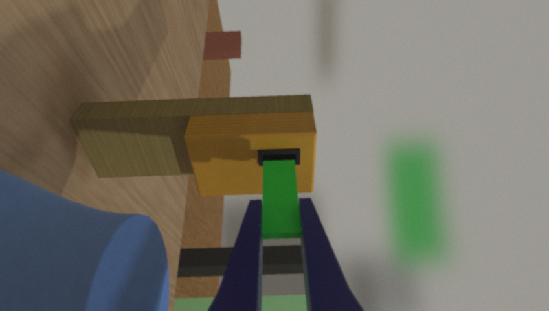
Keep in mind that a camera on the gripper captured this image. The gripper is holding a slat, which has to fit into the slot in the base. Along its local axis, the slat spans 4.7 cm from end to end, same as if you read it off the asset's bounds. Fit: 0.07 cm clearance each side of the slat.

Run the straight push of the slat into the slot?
Yes. It's lined up and straight, so guide it straight in.
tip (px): (278, 163)
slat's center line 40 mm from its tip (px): (281, 223)
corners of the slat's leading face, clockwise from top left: (263, 160), (294, 159), (294, 165), (263, 166)
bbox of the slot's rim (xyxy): [262, 154, 295, 163]
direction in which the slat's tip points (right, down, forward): [-0.01, -0.65, 0.76]
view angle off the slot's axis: 41 degrees
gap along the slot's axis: 4 mm
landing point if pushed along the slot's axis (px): (278, 158)
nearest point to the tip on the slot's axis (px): (279, 163)
